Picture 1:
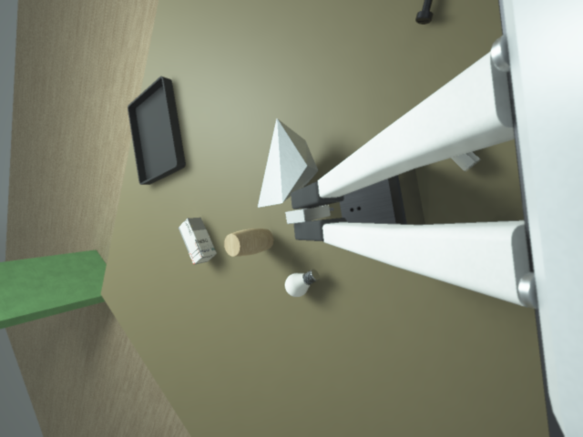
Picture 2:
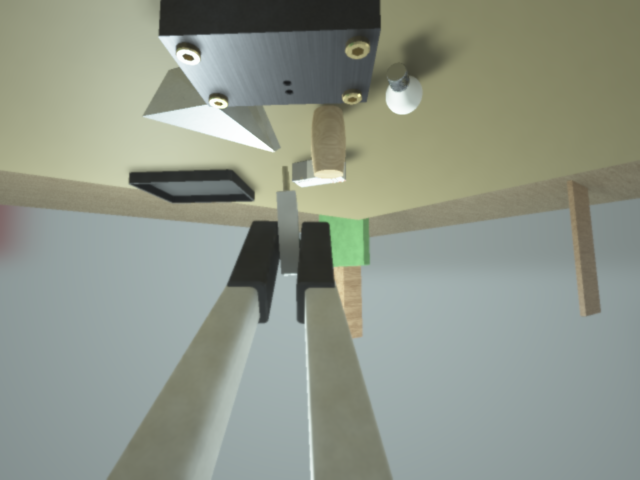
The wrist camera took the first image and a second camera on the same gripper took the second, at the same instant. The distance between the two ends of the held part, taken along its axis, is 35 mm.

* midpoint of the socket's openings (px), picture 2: (288, 87)
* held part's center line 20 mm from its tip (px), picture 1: (311, 213)
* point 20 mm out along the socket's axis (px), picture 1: (341, 210)
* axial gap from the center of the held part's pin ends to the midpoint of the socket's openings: 26.0 mm
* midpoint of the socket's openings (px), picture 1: (355, 209)
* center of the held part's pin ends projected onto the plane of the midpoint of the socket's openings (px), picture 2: (285, 96)
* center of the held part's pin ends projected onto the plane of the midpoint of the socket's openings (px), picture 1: (347, 208)
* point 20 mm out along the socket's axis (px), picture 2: (288, 145)
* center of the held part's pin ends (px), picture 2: (285, 169)

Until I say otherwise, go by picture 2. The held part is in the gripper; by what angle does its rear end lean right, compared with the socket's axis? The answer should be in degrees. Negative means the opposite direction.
4

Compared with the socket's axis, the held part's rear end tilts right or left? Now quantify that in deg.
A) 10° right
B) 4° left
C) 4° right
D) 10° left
C

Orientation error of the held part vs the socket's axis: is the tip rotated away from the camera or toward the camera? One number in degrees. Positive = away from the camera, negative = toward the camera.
1

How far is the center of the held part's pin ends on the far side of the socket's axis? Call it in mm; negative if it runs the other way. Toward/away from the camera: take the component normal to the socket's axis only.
5.5

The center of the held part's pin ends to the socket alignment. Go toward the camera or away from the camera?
toward
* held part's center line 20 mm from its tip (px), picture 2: (289, 227)
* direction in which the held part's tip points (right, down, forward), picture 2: [-0.08, -0.99, 0.12]
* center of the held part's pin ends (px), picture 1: (328, 209)
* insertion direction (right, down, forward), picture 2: [-0.01, -0.99, 0.12]

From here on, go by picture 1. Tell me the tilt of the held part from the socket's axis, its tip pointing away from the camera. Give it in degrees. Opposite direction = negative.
1

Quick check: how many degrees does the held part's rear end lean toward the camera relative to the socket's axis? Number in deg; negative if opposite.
1

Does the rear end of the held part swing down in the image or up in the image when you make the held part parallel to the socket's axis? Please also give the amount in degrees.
4° up

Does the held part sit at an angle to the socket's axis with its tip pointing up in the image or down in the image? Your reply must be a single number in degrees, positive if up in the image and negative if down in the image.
4
